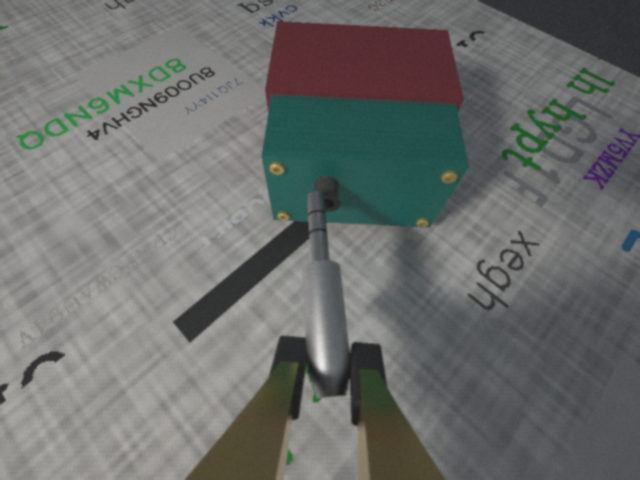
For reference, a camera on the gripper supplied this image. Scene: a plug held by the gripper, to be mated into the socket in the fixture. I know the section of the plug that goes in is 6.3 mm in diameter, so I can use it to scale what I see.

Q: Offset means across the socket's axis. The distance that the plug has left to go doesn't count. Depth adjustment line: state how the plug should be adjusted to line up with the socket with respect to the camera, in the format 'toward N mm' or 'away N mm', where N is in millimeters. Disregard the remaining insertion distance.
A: away 7 mm

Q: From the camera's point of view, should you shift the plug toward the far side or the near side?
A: The far side

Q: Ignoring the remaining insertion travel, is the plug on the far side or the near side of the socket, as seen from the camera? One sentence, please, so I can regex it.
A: It is on the near side.

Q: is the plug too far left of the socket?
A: yes

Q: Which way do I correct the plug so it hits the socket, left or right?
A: right

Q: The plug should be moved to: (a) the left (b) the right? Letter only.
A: b

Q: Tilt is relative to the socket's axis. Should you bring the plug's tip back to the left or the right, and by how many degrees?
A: The right, 7°

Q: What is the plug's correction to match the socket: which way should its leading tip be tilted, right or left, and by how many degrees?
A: Right, 7 degrees
